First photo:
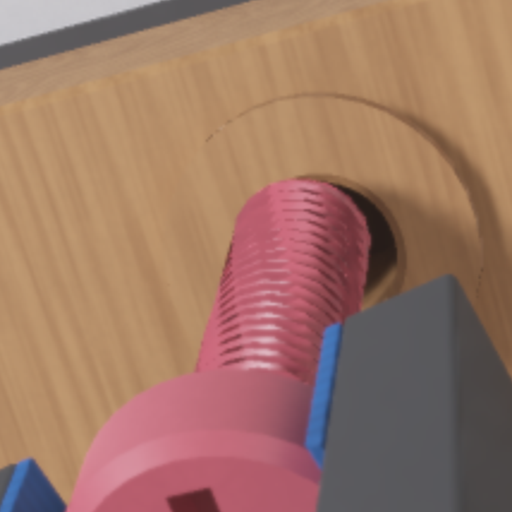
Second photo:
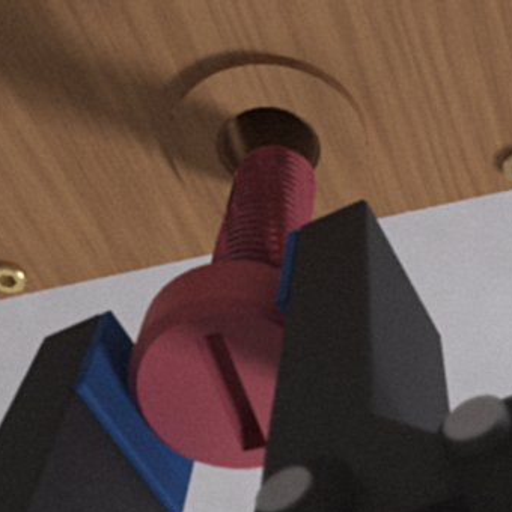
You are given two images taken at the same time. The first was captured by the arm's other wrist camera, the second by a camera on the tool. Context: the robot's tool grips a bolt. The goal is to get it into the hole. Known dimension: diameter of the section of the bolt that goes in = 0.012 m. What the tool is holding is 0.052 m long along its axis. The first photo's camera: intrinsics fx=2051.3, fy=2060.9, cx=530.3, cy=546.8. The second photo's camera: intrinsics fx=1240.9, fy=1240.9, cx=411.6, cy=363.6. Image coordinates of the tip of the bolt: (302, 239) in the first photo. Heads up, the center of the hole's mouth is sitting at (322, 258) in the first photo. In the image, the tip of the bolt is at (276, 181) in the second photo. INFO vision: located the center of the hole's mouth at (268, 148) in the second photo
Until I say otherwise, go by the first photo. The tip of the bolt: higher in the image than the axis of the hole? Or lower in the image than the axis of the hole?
higher

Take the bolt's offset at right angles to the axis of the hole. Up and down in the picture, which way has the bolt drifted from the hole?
Up

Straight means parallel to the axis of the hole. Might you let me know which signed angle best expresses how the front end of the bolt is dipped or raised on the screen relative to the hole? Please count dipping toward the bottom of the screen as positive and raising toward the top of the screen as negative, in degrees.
-13°

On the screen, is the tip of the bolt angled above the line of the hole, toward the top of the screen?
Yes

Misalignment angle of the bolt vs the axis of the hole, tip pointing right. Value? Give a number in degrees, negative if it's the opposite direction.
-1

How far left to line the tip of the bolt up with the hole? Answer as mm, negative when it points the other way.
-1.1
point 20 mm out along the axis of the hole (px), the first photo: (294, 314)
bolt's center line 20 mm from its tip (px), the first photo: (279, 350)
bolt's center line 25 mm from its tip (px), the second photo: (258, 268)
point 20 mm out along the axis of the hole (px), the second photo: (259, 241)
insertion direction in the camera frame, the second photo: [-0.02, -0.73, 0.68]
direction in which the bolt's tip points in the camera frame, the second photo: [0.00, -0.56, 0.83]
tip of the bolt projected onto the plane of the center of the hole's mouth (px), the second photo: (277, 163)
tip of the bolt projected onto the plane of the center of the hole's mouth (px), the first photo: (308, 228)

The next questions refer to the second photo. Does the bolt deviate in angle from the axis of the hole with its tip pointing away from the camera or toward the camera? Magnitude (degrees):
13° away
